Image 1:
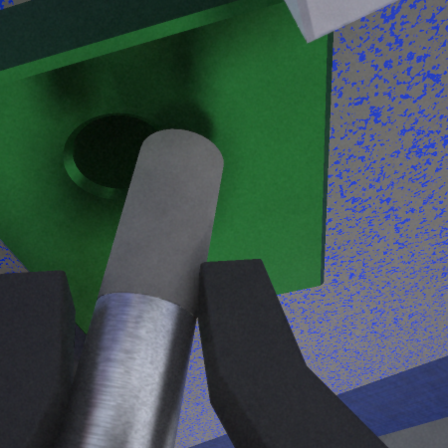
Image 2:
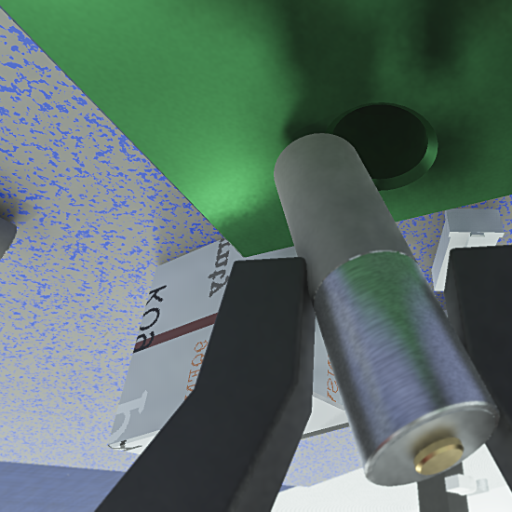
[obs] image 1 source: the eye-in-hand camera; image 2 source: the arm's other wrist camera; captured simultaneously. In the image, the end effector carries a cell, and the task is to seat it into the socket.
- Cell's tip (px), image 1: (182, 158)
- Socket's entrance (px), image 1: (120, 160)
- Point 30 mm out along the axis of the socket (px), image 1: (126, 309)
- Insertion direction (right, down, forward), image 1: [-0.10, -0.80, 0.60]
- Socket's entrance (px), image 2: (380, 150)
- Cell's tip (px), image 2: (317, 170)
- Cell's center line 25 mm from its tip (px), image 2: (361, 273)
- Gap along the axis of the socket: 2.2 mm
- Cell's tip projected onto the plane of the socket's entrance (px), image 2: (318, 161)
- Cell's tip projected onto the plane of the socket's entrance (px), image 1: (180, 149)
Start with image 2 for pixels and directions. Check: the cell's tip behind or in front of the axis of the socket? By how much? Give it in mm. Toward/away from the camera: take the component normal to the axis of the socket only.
2.6 mm behind
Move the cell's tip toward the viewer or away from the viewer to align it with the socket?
Toward
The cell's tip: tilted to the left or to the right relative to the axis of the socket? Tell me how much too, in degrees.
15° left
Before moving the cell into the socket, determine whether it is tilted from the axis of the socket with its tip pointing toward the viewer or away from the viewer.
Away
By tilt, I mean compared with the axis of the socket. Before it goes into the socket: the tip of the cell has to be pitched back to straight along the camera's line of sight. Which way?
Toward the lens
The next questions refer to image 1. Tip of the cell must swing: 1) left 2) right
1
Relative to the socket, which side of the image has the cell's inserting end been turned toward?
Right
